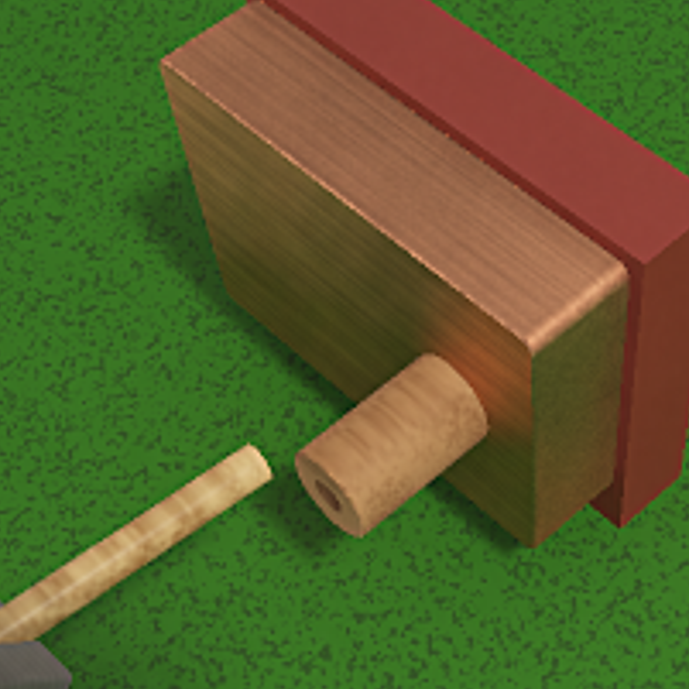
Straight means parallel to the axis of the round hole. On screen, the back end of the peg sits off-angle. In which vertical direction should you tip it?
Down
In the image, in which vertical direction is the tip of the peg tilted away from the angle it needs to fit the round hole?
Down
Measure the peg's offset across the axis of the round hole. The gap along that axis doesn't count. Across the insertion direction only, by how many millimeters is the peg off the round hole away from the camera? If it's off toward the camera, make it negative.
-17.1 mm
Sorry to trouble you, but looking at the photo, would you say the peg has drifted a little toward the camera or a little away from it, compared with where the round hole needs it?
toward
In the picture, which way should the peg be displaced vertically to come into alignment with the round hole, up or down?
Down
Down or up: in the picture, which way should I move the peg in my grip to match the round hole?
down
